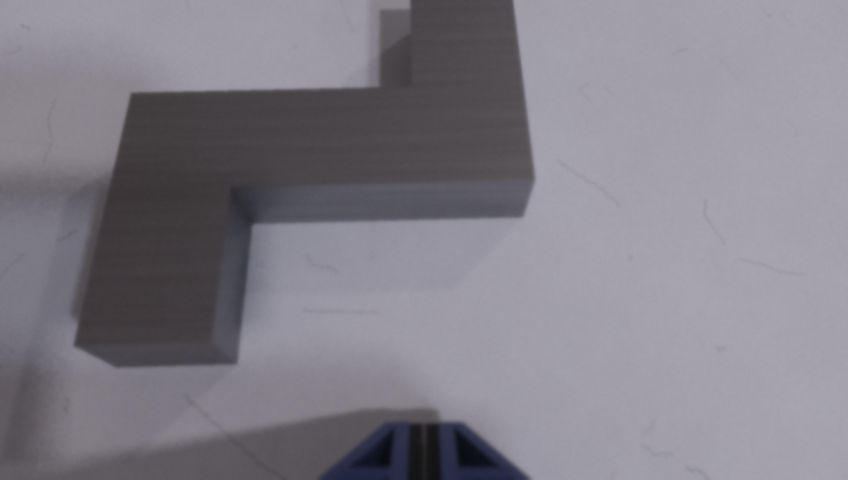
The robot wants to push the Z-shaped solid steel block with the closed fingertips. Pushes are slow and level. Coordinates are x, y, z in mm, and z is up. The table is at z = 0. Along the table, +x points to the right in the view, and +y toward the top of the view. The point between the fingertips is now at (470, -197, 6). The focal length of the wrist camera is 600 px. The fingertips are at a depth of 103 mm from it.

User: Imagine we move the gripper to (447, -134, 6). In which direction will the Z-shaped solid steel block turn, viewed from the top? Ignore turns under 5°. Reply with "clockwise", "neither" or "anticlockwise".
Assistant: neither
